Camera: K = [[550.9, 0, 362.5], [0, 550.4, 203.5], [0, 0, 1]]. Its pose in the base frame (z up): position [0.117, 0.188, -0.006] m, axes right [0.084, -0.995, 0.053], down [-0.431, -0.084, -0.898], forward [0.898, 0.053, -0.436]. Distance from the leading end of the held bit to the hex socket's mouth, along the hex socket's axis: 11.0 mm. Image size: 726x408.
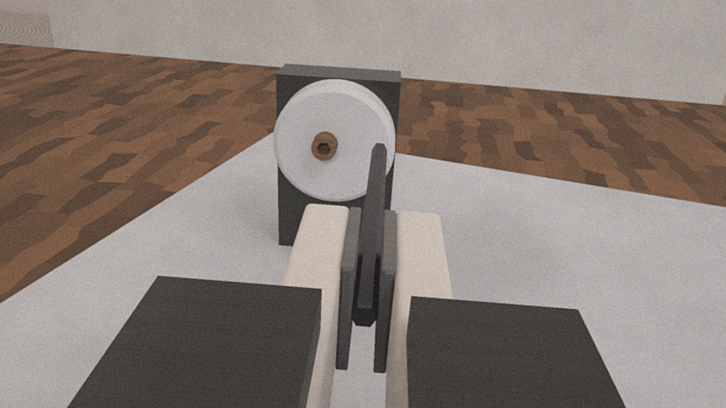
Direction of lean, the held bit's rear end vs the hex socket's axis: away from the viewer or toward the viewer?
Toward
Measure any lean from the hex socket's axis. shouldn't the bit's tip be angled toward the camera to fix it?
yes
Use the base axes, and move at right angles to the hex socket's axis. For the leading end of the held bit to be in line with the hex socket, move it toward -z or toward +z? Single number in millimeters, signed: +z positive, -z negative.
-5.1
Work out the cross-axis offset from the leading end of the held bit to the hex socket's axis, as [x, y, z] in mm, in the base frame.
[-0.4, 15.5, -5.1]
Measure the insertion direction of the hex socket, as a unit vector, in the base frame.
[1.00, 0.02, 0.00]
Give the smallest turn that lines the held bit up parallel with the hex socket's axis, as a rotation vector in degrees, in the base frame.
[0, -2, 0]
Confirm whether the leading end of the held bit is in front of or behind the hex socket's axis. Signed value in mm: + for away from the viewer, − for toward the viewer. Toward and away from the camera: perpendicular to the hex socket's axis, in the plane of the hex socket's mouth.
-7.7
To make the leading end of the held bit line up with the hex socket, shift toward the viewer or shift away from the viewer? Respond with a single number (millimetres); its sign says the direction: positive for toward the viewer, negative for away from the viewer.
-7.7
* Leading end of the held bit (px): [379, 149]
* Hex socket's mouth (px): [323, 149]
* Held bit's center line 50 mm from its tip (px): [371, 238]
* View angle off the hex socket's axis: 21°
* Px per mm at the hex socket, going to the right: 3.6
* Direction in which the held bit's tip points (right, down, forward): [0.06, -0.40, 0.92]
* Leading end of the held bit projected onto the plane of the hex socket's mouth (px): [380, 135]
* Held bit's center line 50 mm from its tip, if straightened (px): [370, 248]
